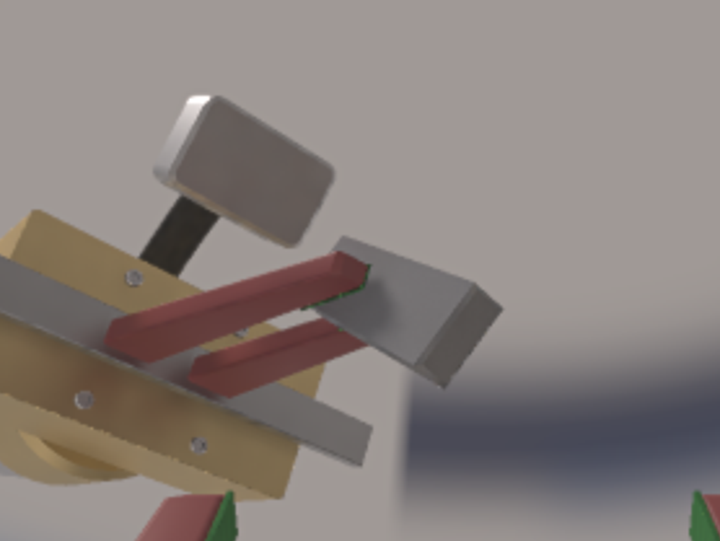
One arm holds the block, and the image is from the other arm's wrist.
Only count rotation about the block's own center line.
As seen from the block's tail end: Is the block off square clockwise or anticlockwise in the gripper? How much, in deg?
10° anticlockwise
